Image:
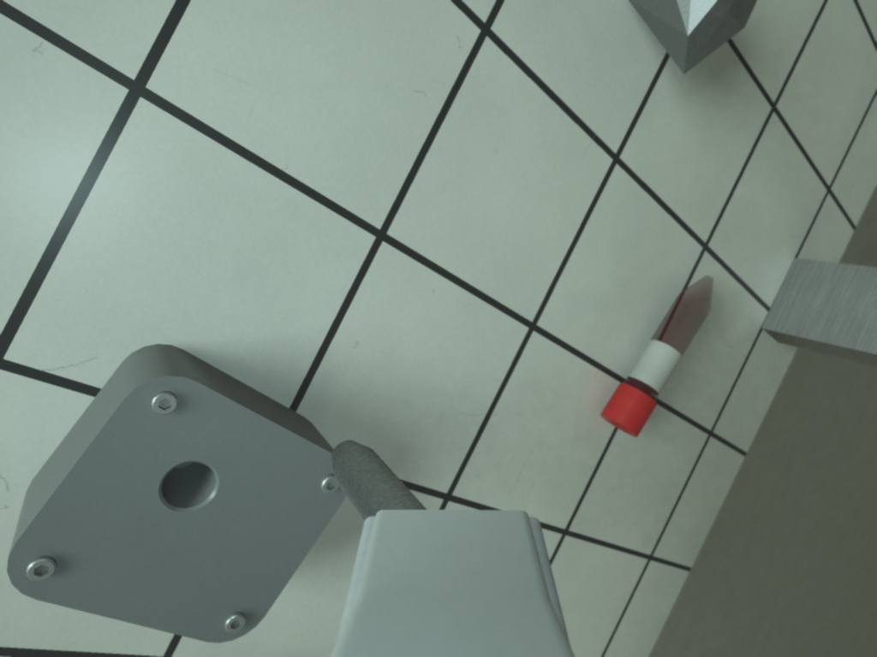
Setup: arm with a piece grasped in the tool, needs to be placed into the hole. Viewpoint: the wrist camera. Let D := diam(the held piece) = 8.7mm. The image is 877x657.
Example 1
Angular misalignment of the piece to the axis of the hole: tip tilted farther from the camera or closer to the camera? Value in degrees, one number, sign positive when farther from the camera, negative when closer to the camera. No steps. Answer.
-5
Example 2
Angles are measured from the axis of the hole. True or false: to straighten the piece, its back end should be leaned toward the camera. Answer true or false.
true
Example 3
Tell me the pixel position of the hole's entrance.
[189, 486]
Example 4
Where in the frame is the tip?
[345, 453]
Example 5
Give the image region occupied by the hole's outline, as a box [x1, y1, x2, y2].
[161, 463, 216, 509]
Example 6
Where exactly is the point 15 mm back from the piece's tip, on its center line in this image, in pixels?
[379, 496]
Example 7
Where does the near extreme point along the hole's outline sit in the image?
[177, 467]
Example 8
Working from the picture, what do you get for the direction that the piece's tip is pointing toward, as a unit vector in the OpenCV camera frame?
[-0.52, -0.29, 0.80]
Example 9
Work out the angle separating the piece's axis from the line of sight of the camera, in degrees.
38°
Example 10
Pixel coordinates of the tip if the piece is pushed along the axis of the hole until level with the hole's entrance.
[333, 440]
